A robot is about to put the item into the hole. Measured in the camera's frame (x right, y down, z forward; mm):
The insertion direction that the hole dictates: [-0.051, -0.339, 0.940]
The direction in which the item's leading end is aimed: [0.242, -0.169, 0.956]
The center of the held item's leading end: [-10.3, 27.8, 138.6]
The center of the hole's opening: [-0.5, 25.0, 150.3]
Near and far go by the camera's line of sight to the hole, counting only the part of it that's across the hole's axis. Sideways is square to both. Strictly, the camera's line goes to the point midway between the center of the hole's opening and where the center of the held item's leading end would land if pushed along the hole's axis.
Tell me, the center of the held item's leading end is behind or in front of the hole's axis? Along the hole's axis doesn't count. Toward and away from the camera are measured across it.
in front
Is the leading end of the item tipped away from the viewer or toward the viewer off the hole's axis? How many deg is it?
away, 10 deg
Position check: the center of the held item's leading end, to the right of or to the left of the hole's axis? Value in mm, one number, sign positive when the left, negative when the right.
+10
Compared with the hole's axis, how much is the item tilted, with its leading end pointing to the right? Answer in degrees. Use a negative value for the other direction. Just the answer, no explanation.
+17
